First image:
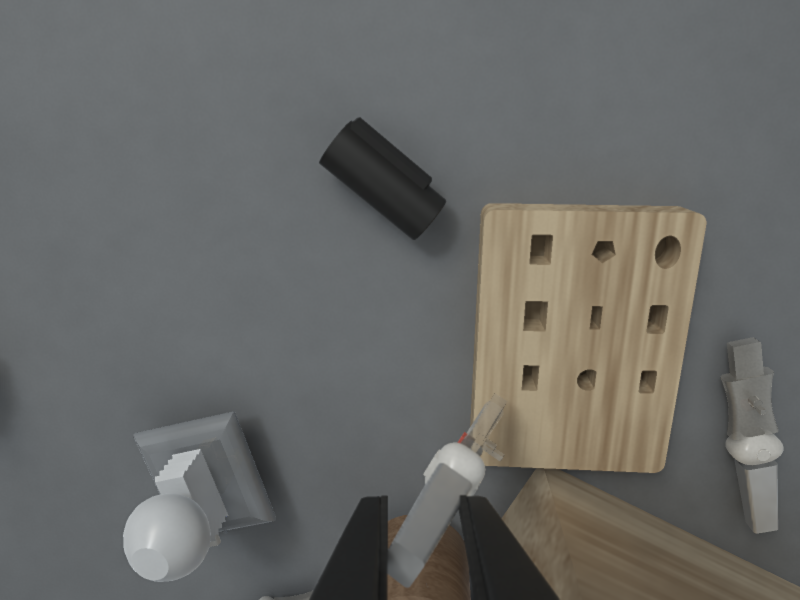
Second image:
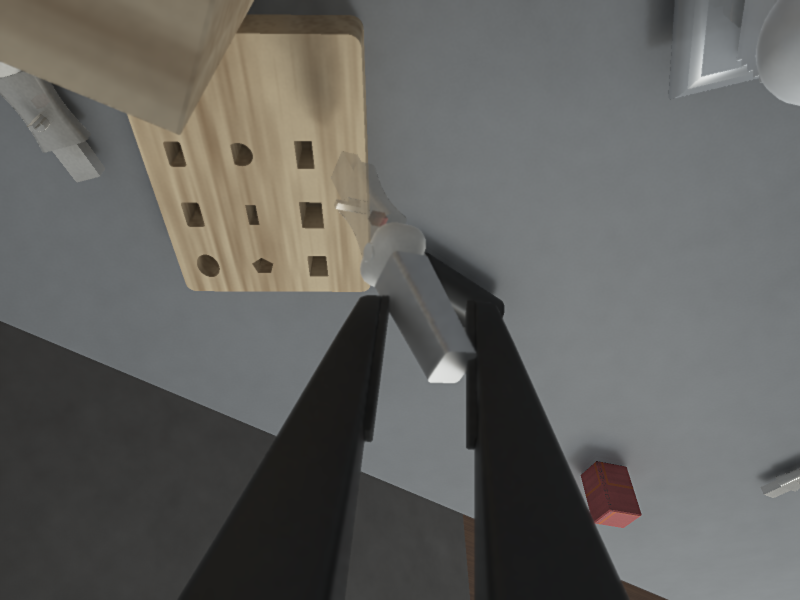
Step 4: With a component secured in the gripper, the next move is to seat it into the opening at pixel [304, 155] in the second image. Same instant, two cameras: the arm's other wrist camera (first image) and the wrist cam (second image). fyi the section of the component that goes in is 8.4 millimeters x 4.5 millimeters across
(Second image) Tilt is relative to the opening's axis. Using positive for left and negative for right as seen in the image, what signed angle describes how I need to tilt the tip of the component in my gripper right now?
-19.4°

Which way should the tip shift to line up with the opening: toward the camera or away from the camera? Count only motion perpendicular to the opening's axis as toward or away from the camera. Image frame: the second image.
Away

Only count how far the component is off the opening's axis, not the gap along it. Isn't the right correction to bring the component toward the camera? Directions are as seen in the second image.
No

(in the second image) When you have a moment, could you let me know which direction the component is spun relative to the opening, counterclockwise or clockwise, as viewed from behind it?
Clockwise

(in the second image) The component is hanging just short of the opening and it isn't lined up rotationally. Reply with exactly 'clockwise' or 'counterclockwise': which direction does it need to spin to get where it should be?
counterclockwise

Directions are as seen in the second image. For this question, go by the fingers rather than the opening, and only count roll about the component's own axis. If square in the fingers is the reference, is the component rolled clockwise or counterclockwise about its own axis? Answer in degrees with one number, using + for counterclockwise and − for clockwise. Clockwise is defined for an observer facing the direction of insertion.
-25.9

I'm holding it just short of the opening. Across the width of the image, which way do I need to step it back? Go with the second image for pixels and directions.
To the left.

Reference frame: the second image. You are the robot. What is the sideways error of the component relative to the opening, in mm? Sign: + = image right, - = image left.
+11 mm
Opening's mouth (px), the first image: (530, 378)
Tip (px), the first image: (494, 406)
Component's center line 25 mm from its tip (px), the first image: (471, 446)
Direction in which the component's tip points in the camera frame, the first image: [0.40, -0.27, 0.88]
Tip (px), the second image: (343, 165)
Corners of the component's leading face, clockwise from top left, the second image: (342, 150), (356, 154), (345, 180), (331, 177)
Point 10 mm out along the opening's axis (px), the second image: (300, 174)
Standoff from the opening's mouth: 12 mm
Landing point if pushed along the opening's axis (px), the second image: (346, 142)
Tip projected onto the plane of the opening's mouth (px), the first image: (491, 388)
